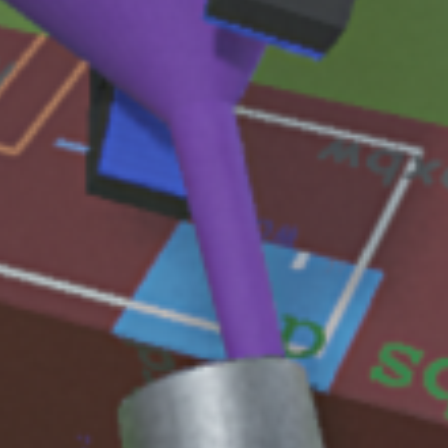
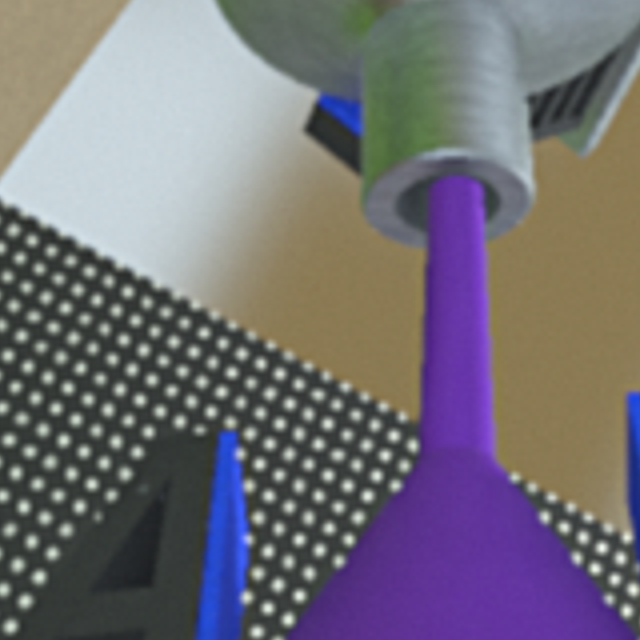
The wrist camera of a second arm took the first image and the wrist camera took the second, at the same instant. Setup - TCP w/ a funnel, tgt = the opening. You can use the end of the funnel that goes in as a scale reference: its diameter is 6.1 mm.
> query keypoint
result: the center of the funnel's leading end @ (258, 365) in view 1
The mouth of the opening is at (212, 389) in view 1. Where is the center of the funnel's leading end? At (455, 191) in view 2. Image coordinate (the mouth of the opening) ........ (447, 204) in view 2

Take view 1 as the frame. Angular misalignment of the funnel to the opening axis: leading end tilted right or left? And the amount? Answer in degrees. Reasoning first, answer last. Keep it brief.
Leading end at (258, 365)
30 mm back along its center line: (189, 65)
If it were straight, that would be at (194, 60)
The difference has a component of 6.2 px left
At about 10.74 px/mm, that's 6.2 / 10.74 = 0.6 mm
Its rear end leans asin(0.6 / 30) = 1° that way, so its leading end points right
So: 1° right
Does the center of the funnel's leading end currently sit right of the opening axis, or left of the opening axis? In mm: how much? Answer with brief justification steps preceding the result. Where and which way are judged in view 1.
Leading end at (258, 365), opening at (212, 389)
Gap along the axis ≈ 1.5 mm
Pushed straight in, it lands at (261, 381)
Its miss has a component of 49.9 px right
Scale that way ≈ 11.95 px/mm
Offset = 49.9 / 11.95 = 4.2 mm
So: 4.2 mm right
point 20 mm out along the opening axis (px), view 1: (171, 175)
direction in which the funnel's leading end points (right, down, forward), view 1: [0.27, 0.84, -0.47]
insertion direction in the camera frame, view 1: [0.25, 0.86, -0.46]
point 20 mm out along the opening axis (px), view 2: (454, 414)
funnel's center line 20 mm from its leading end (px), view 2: (455, 407)
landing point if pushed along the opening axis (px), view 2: (454, 177)
